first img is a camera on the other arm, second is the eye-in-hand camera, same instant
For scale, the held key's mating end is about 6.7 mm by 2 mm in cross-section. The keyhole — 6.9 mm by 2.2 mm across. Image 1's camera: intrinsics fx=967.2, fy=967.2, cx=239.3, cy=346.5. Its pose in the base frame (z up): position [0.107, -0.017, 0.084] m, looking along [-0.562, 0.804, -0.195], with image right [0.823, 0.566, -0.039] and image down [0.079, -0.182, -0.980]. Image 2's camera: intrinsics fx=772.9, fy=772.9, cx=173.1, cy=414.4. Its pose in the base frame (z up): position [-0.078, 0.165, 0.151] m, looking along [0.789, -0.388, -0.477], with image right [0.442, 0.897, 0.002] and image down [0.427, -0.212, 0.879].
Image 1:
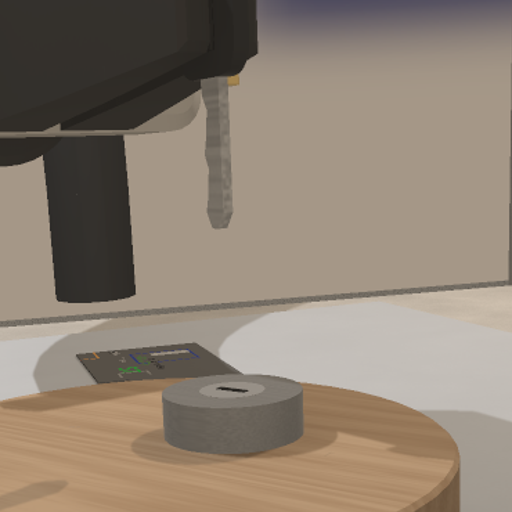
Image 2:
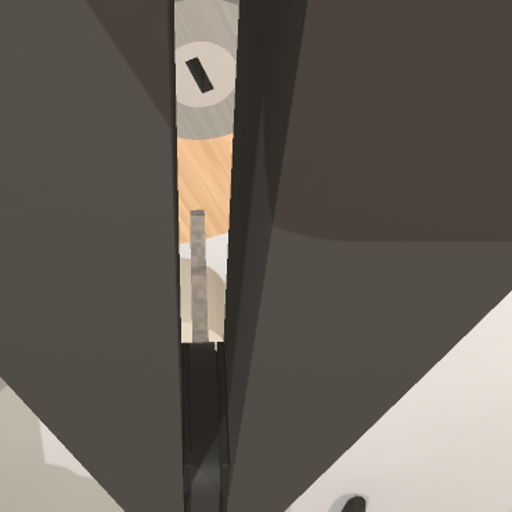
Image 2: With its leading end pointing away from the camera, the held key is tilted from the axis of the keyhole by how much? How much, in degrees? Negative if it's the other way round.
0

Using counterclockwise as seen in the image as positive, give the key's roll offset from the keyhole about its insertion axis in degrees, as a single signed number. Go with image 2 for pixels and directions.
-25

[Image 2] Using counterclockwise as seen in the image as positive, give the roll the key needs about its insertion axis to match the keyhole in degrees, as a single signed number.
25
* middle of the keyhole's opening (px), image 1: (232, 389)
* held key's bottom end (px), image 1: (219, 228)
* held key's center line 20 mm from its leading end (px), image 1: (215, 118)
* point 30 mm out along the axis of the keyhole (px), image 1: (225, 234)
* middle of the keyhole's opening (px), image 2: (199, 75)
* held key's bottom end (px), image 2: (197, 214)
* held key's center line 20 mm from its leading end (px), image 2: (199, 326)
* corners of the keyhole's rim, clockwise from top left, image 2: (184, 61), (197, 56), (214, 88), (202, 93)
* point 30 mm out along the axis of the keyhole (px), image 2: (203, 210)
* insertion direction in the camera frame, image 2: [0.00, -0.88, 0.48]
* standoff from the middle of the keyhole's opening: 0.031 m
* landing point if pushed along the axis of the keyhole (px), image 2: (194, 73)
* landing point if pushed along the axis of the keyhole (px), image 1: (226, 390)

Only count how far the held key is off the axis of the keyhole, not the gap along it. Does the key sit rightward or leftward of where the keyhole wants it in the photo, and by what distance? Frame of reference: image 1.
Leftward, 1 mm
